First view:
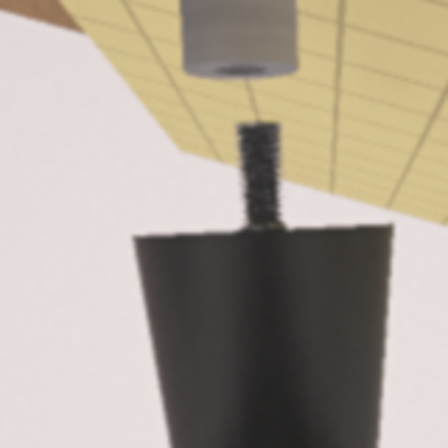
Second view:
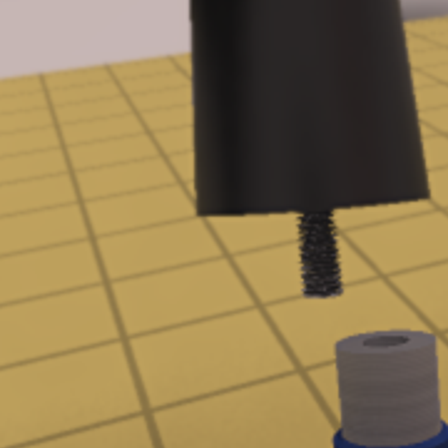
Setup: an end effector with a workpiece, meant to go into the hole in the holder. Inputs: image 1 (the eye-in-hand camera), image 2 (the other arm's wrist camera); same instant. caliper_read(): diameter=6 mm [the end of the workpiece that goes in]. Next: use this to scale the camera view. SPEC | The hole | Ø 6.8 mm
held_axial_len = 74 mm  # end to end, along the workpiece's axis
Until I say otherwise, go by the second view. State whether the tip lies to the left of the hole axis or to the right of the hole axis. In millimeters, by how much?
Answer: 8.1 mm left
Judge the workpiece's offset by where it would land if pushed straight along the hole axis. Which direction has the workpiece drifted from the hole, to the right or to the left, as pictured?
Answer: It has drifted to the left.
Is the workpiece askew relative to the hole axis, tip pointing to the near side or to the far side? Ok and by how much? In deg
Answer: 1 deg to the near side
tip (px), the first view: x=258, y=123
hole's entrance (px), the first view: x=241, y=70
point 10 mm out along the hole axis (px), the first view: x=244, y=154
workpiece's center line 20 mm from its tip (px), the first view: x=267, y=295
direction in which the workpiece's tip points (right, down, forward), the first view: [-0.05, -0.98, -0.20]
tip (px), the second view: x=323, y=295
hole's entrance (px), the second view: x=385, y=341
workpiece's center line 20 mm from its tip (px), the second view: x=309, y=145
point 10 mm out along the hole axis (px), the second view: x=380, y=270
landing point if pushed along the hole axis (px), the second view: x=327, y=346
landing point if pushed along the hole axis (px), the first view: x=255, y=58
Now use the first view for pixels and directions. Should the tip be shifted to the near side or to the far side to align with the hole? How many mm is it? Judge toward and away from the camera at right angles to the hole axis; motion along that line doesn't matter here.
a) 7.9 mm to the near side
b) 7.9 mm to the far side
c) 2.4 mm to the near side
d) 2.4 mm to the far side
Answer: b
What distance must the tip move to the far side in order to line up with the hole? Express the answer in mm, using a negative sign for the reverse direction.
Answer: +7.9
